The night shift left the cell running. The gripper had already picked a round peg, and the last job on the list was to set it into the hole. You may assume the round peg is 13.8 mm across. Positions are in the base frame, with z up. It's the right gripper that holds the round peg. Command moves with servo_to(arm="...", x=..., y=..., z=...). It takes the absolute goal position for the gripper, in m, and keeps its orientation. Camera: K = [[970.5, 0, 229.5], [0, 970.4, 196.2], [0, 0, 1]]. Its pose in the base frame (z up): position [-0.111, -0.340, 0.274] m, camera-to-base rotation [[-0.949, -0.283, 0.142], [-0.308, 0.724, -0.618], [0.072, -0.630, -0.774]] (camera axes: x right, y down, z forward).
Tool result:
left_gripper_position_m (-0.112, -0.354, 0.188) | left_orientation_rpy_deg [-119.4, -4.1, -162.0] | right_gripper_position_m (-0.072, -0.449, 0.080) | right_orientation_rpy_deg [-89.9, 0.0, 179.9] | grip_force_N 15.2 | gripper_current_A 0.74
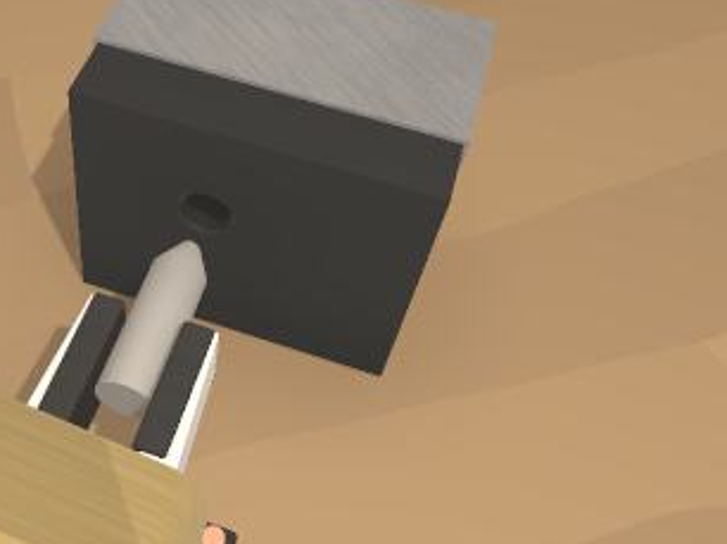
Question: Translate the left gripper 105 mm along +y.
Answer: servo_to(arm="left", x=-0.112, y=-0.249, z=0.188)

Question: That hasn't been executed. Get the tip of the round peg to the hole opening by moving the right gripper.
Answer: servo_to(arm="right", x=-0.072, y=-0.460, z=0.080)
